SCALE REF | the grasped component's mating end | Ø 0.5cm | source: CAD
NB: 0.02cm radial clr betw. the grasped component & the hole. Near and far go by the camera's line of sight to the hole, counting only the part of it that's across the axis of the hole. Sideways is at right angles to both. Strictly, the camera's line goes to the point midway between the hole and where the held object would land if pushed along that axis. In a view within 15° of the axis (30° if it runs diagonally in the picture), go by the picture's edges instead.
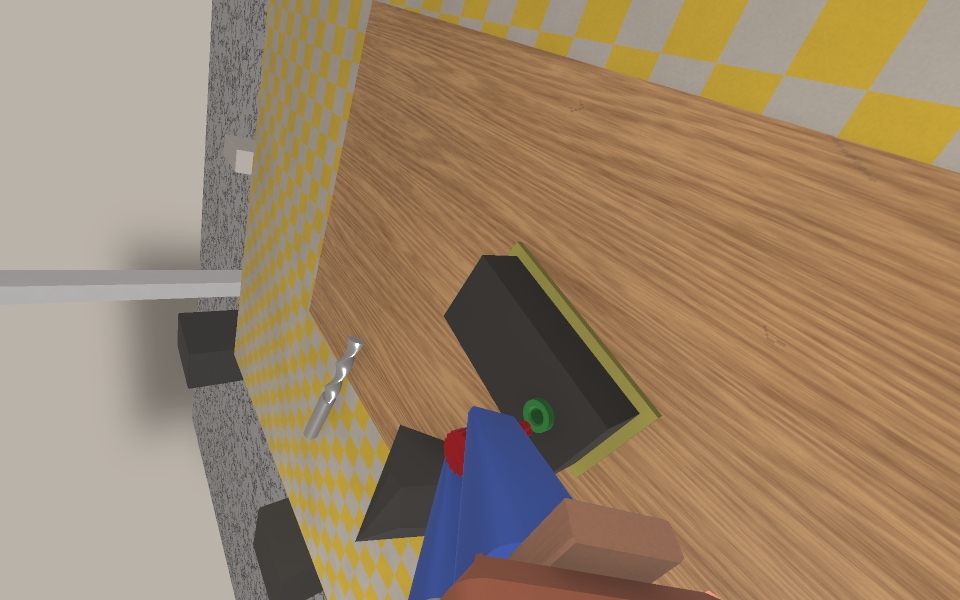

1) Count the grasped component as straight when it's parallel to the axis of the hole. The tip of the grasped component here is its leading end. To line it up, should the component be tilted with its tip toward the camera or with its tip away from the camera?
Tilt it 3° with its tip toward the camera.
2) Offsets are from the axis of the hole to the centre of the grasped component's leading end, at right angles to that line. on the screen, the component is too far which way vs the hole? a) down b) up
a
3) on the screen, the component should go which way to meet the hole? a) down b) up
b
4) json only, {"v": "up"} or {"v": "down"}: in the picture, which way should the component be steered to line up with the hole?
{"v": "up"}
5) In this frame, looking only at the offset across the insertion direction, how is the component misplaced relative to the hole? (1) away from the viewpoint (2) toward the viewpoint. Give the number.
2
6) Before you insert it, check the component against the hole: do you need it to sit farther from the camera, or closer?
Farther
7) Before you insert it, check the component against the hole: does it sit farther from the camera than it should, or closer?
Closer
